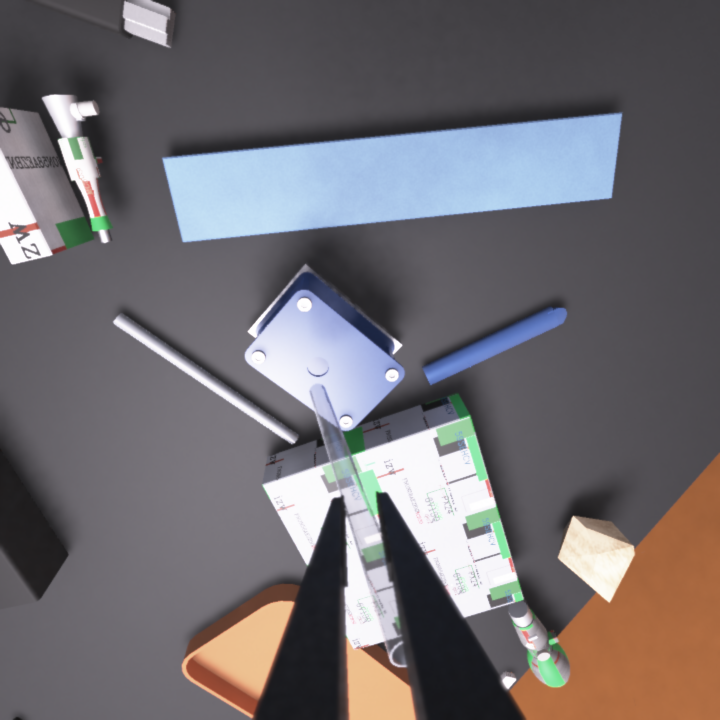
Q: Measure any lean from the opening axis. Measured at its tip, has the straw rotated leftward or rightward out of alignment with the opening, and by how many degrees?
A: Leftward, 9°
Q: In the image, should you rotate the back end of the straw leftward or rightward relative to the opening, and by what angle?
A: Leftward, 9°
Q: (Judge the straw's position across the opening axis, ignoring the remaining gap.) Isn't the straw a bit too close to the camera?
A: Yes
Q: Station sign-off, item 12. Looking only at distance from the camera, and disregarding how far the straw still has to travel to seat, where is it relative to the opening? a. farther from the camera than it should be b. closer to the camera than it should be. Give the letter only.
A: b
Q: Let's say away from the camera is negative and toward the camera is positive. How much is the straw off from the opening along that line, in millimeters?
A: +2.6 mm
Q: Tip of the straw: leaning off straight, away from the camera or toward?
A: Away
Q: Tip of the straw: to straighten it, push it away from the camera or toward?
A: Toward
